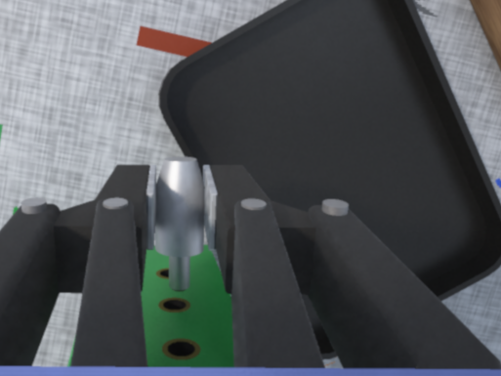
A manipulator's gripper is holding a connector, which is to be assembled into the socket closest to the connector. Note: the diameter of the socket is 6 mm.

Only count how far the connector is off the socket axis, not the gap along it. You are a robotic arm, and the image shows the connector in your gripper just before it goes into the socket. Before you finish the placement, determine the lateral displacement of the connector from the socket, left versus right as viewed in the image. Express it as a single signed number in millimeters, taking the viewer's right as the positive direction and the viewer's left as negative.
+1.2 mm
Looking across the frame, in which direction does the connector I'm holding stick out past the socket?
To the right.
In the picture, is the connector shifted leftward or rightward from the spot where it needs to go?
It's shifted rightward.
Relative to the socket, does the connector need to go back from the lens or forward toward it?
Forward toward the lens, 2.5 mm.
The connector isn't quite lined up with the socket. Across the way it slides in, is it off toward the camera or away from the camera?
away
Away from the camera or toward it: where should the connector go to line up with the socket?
Toward it
